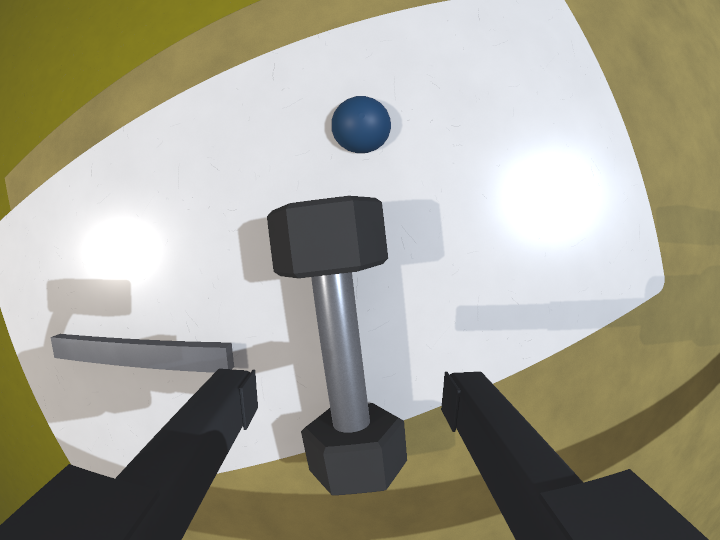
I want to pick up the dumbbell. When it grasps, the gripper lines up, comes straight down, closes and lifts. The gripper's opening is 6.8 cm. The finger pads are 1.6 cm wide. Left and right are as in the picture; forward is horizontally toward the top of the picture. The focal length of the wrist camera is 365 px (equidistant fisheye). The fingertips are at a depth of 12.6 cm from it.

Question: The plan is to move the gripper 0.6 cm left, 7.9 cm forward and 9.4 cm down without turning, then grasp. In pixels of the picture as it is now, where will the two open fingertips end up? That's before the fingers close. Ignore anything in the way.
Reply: (283, 195) and (398, 196)

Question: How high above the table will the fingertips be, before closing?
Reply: 2.7 cm

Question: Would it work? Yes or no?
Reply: No
